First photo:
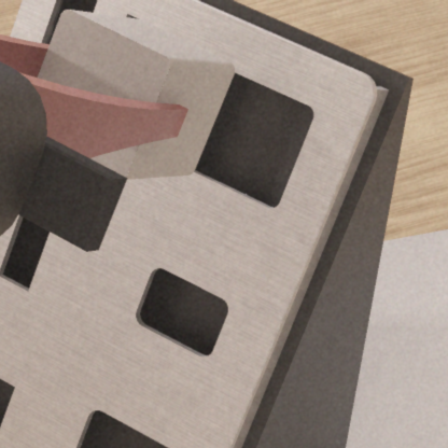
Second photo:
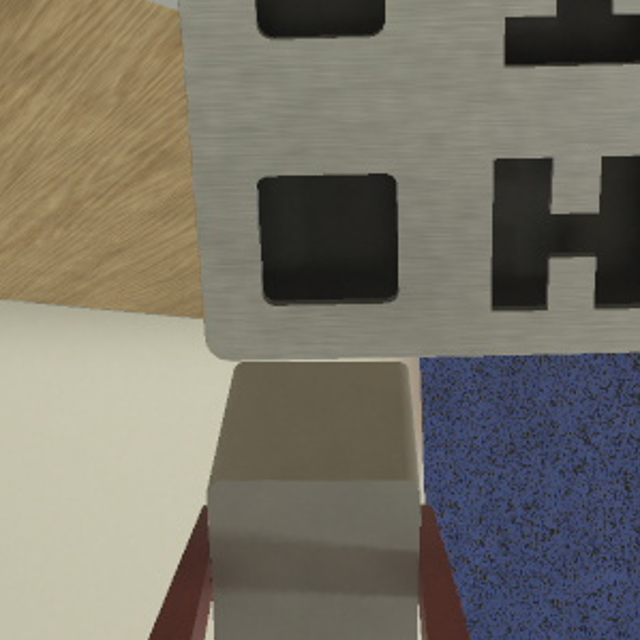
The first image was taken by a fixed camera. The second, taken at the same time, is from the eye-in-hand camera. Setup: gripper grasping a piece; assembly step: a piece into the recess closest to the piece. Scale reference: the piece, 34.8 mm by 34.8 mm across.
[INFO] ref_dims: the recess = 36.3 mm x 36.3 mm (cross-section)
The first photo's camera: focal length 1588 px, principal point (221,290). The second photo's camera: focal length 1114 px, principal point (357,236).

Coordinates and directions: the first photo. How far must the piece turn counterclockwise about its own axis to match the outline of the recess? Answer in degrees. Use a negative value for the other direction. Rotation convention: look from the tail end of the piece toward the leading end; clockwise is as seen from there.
1
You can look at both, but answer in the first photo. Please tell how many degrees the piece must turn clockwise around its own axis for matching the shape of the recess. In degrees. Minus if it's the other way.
-1
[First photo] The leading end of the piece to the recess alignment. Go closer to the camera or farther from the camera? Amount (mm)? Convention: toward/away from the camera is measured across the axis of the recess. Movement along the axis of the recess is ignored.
farther, 5.0 mm
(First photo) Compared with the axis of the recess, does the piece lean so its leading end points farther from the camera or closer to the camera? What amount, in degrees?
0°
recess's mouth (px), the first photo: (249,139)
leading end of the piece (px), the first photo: (163,97)
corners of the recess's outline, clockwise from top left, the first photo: (222,66), (317,109), (276,211), (184,167)
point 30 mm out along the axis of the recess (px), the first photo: (212,139)
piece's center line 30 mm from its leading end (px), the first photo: (115,95)
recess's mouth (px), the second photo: (328,241)
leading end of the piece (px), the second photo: (322,438)
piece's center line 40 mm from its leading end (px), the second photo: (315,562)
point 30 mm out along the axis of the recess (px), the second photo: (325,286)
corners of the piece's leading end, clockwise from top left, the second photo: (232,361), (409,361), (407,511), (239,511)
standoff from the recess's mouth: 75.9 mm
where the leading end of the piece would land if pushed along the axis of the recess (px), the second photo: (330,288)
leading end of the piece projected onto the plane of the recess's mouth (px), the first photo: (263,101)
